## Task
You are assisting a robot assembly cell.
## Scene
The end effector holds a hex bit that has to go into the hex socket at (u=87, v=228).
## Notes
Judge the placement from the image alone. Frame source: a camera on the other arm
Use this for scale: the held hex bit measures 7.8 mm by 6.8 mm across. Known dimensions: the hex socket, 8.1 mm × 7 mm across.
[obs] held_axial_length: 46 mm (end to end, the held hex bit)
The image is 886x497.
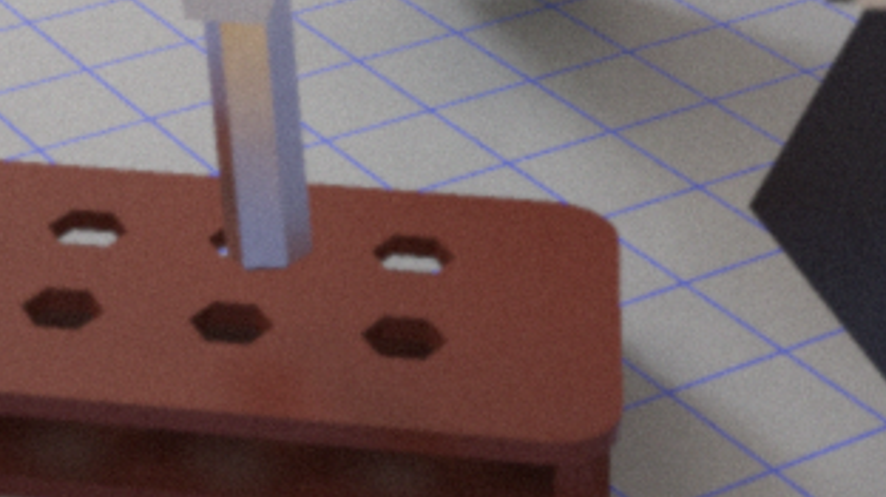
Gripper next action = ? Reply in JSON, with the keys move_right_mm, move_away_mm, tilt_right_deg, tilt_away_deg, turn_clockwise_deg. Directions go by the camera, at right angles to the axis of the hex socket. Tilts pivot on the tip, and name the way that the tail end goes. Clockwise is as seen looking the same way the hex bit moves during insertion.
{"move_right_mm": -17.2, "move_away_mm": 16.6, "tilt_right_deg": 7, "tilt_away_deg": -9, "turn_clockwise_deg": 0}
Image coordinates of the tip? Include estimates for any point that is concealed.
(269, 257)
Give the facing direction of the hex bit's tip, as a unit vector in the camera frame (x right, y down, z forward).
[0.13, 0.90, 0.41]
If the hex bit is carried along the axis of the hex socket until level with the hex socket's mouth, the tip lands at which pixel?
(266, 323)
